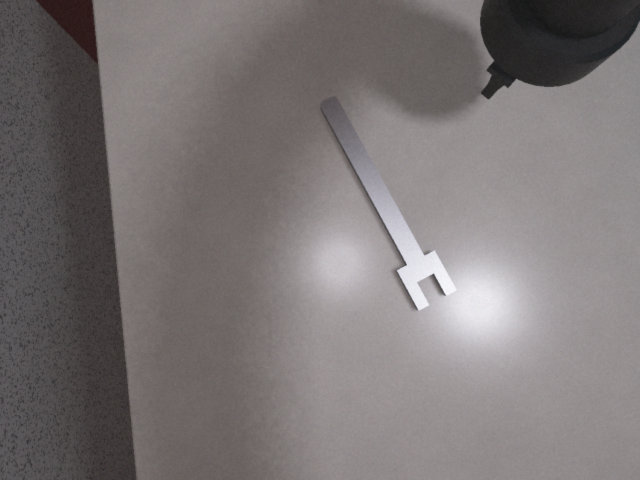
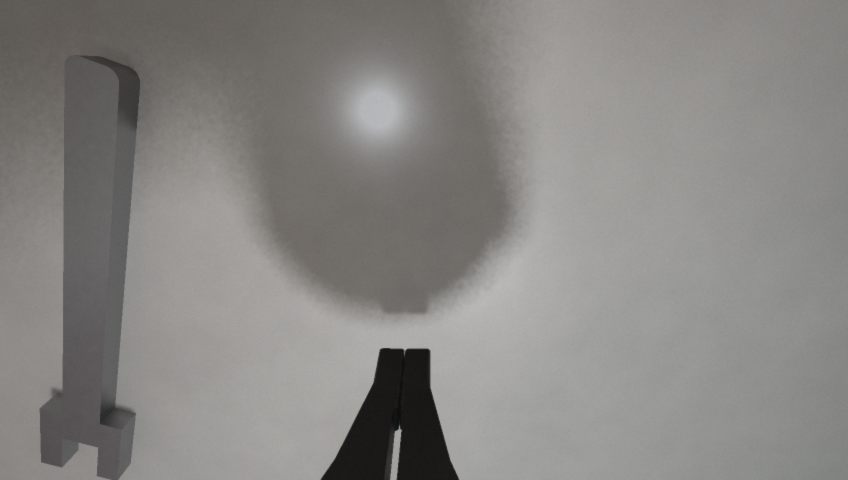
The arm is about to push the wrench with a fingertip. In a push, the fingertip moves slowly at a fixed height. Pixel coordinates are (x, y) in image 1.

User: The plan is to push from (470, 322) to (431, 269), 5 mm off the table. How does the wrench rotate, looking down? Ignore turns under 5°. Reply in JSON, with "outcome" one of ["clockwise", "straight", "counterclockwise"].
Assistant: {"outcome": "straight"}
